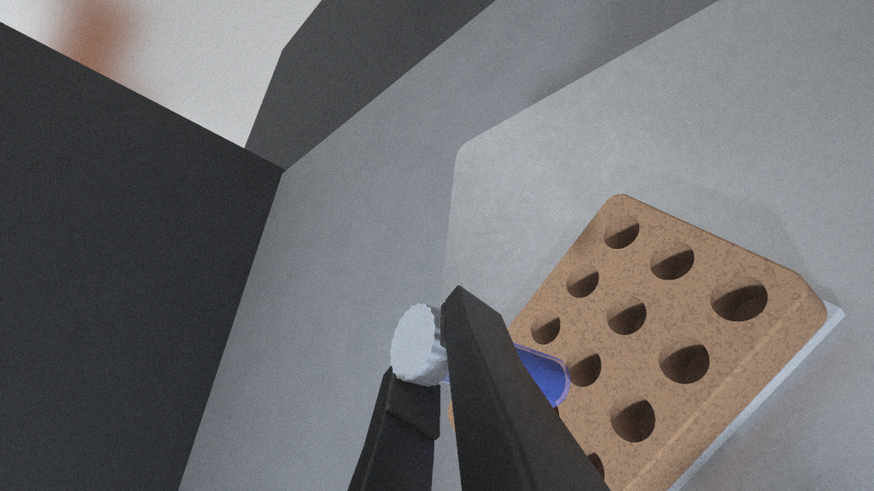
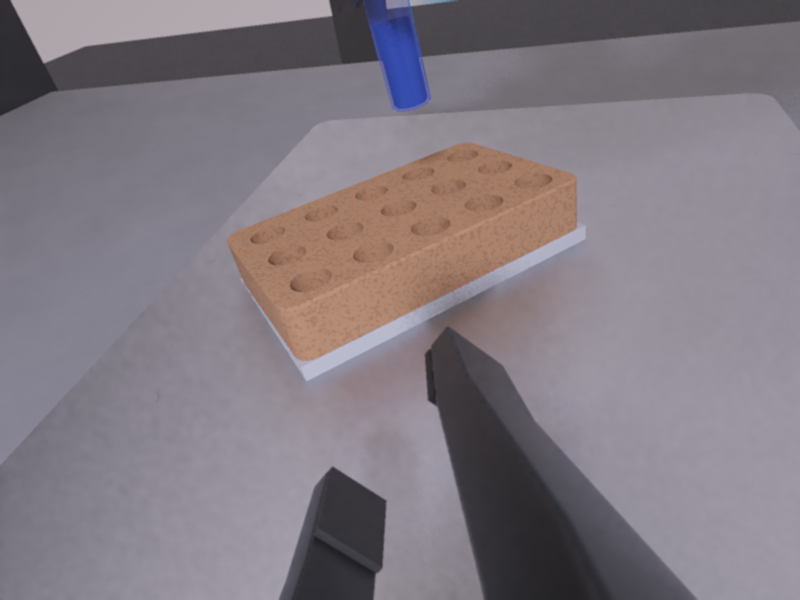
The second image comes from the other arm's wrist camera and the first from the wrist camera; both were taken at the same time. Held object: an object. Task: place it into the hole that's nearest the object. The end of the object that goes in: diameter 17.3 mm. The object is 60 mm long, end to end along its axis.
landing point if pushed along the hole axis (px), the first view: (634, 415)
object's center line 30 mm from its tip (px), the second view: (393, 30)
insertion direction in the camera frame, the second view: [0.19, 0.82, 0.55]
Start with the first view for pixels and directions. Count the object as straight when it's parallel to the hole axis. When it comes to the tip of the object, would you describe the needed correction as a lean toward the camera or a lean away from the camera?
Away
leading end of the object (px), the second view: (411, 104)
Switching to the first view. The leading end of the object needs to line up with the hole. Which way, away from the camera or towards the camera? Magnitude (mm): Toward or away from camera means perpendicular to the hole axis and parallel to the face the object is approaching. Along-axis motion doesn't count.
away, 1 mm
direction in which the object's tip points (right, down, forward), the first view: [0.79, 0.36, 0.50]
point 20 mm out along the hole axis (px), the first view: (606, 407)
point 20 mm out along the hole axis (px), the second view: (423, 188)
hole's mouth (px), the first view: (631, 417)
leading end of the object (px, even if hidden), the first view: (551, 382)
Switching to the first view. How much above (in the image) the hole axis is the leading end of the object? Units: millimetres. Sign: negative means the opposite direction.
+1
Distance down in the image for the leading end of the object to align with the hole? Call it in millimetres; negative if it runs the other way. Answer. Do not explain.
+1
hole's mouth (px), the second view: (430, 226)
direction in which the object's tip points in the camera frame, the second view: [0.26, 0.79, 0.56]
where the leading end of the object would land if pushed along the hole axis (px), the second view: (433, 225)
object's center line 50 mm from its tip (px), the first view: (438, 348)
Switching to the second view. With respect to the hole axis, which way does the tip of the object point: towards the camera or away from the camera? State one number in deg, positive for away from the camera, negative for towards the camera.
+1
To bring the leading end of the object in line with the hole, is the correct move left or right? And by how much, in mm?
left, 1 mm
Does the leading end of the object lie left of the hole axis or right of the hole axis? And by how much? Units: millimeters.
right, 1 mm
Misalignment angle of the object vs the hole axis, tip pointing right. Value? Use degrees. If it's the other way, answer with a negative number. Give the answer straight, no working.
+4
